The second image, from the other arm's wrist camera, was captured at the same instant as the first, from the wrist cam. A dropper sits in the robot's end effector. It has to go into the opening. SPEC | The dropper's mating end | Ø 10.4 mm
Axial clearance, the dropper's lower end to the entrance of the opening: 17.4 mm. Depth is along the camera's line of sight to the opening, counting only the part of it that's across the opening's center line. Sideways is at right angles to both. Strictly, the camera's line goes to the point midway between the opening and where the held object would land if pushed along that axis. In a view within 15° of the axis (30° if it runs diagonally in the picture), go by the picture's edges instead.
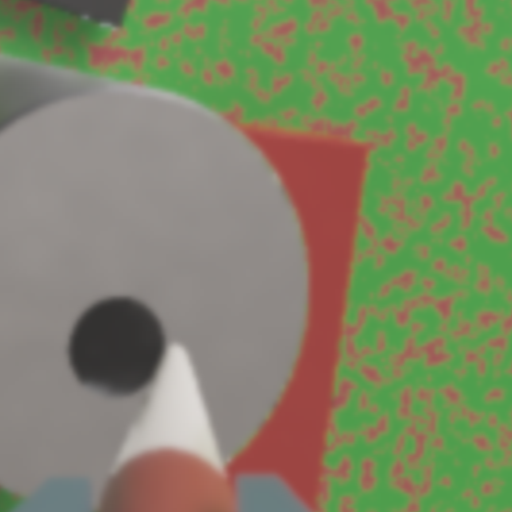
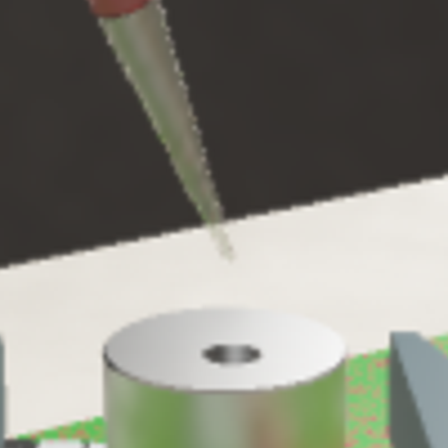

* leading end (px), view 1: [175, 355]
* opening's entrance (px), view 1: [117, 347]
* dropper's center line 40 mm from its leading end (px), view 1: [169, 475]
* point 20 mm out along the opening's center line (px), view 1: [184, 382]
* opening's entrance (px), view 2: [232, 354]
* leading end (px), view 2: [229, 258]
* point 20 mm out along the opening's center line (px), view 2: [232, 248]
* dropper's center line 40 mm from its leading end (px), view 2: [147, 55]
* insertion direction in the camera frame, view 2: [0.00, 0.93, 0.38]
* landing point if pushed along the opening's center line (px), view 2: [229, 350]
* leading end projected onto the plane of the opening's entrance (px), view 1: [117, 326]
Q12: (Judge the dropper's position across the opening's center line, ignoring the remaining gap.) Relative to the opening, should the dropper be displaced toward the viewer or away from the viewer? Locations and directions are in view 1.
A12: Away from the viewer
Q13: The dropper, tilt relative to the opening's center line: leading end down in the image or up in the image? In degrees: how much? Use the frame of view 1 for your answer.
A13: up, 14°
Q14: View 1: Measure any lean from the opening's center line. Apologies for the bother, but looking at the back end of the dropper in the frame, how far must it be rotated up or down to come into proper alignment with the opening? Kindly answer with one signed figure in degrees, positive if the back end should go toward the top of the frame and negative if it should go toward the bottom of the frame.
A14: +14°
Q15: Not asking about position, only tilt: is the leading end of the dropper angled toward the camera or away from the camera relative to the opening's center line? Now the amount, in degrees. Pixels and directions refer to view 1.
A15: away, 17°
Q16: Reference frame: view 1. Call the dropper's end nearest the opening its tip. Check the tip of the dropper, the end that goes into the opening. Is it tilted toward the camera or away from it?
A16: Away from it
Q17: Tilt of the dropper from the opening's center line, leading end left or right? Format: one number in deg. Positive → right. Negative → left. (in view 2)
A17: 20
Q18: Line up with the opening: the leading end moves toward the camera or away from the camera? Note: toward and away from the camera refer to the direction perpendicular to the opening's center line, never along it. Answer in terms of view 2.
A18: toward
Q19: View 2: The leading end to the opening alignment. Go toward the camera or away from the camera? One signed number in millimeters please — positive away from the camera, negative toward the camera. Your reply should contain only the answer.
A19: -2.2
